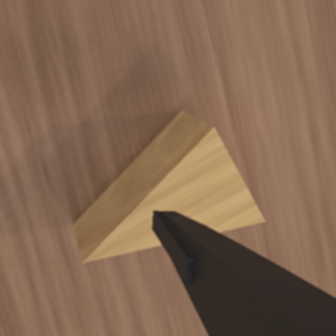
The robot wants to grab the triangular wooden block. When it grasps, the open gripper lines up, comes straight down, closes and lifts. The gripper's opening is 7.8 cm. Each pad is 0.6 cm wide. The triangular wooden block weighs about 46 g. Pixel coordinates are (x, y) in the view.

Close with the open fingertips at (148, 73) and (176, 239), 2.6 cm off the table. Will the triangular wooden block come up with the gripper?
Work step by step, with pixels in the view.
Way in: clear.
The fingers overlap it by 1.6 cm from their tips.
Width at the pads: 3.4 cm
Once gripped, the pads press on it about 20° from head-on.
Weight: about 46 g
Center of mass: (172, 189), 0.3 cm horizontally from the middle of where it's gripped
The pads can hold that.
Answer: Yes.
